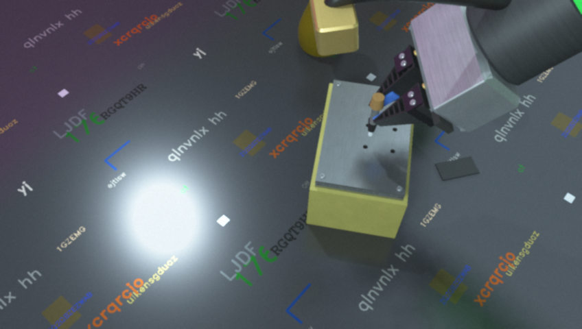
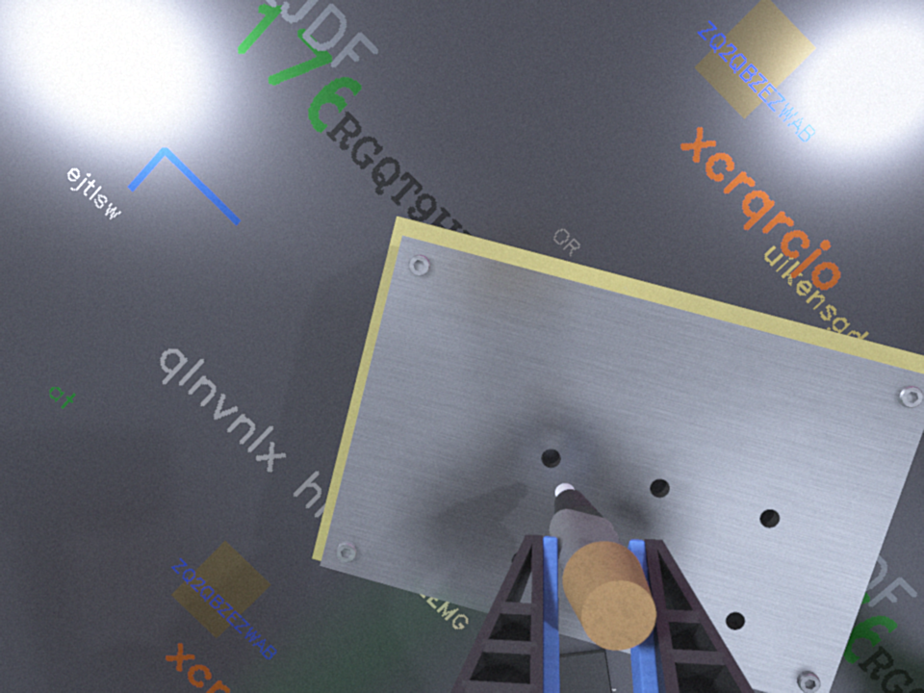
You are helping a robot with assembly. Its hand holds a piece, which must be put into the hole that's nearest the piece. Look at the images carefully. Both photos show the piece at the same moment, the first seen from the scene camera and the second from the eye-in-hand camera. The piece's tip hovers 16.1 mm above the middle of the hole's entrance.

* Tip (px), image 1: (370, 134)
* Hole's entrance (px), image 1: (365, 146)
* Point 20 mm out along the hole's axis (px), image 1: (368, 134)
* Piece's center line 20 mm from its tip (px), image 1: (373, 120)
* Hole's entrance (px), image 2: (551, 458)
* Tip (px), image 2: (564, 492)
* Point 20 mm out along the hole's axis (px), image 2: (556, 485)
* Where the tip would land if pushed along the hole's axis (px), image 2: (559, 469)
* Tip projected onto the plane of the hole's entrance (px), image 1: (367, 145)
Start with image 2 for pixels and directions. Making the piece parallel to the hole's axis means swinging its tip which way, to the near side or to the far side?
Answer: Far side
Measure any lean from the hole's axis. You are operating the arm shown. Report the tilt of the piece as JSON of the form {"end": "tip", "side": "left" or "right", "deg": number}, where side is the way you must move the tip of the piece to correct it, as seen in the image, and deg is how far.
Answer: {"end": "tip", "side": "right", "deg": 3.6}
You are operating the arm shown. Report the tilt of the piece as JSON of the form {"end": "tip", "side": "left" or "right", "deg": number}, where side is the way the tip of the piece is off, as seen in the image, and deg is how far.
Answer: {"end": "tip", "side": "left", "deg": 3.6}
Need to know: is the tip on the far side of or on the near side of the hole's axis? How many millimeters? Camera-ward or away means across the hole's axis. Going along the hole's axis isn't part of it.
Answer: 3.0 mm to the far side
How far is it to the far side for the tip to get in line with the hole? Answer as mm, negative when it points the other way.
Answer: -3.0
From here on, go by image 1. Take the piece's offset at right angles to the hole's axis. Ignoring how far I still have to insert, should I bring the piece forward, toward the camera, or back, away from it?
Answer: I should bring it forward.
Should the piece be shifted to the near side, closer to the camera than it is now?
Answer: Yes
